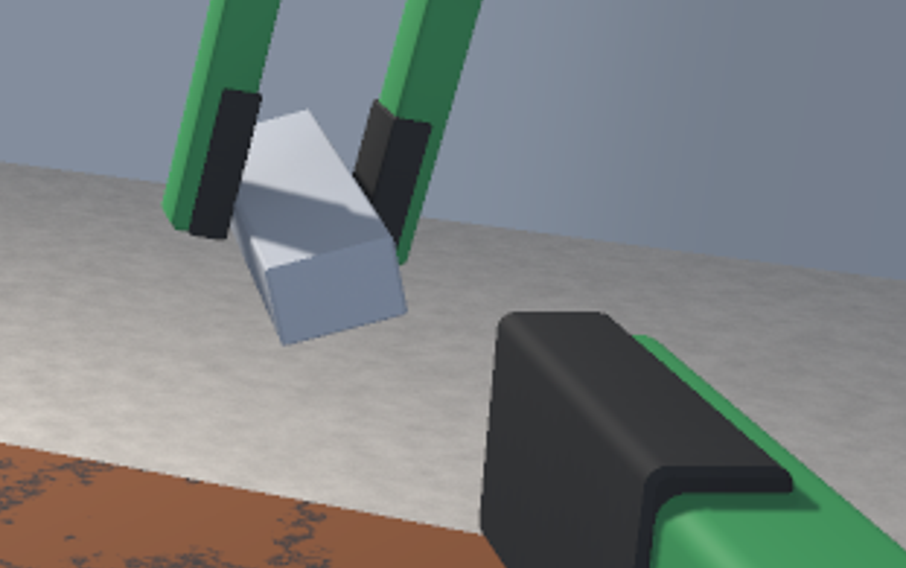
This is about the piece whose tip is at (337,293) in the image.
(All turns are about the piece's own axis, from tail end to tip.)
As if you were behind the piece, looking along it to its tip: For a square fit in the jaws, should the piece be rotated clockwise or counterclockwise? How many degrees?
27 deg counterclockwise

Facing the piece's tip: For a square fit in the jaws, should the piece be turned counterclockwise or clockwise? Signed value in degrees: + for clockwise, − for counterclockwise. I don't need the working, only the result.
+27

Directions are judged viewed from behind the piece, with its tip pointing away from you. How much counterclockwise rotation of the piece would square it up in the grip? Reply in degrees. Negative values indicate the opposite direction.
+27

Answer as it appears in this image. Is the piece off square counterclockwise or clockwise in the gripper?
counterclockwise
